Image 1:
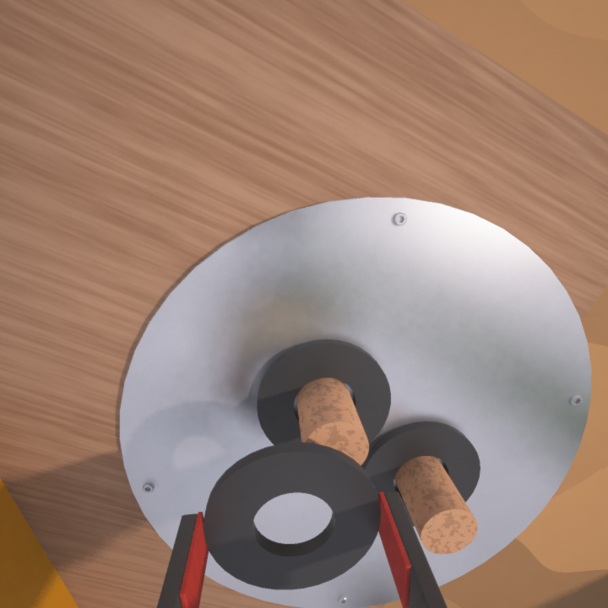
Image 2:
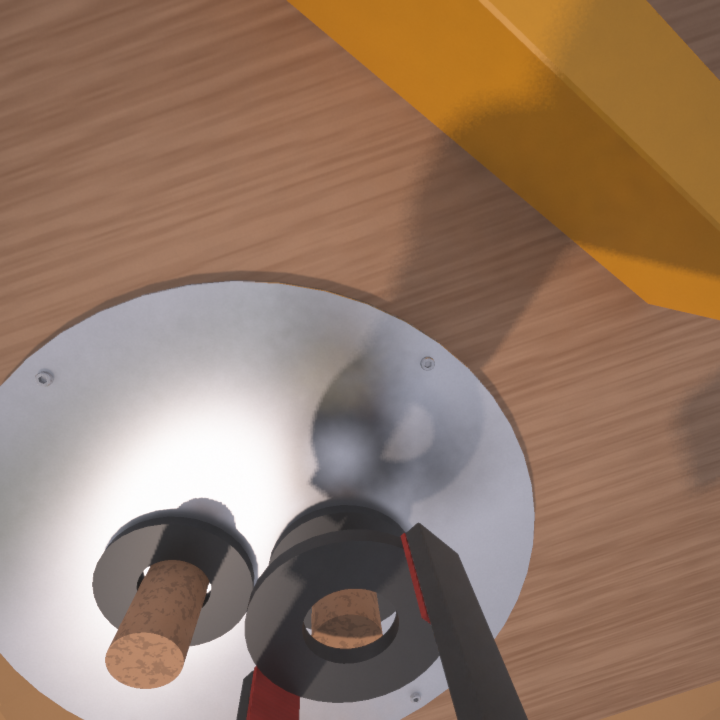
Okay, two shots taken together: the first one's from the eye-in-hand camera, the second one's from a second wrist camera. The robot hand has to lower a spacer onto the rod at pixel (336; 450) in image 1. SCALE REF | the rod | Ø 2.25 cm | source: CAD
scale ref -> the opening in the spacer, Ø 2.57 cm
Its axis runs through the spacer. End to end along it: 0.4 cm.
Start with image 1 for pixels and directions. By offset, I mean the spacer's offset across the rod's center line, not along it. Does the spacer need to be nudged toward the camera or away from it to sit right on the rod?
Toward it
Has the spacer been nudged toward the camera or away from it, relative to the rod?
Away from it
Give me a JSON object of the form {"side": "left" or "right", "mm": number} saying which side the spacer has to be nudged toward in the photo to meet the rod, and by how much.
{"side": "right", "mm": 17.3}
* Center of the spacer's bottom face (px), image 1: x=293, y=513
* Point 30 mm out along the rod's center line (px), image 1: x=356, y=529
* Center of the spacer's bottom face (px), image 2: x=350, y=613
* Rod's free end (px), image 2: x=347, y=642
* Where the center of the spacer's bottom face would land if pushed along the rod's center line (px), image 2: x=348, y=586
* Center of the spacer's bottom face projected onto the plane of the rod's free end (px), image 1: x=291, y=491
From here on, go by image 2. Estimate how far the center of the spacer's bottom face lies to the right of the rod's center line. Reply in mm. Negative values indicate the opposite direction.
1.4
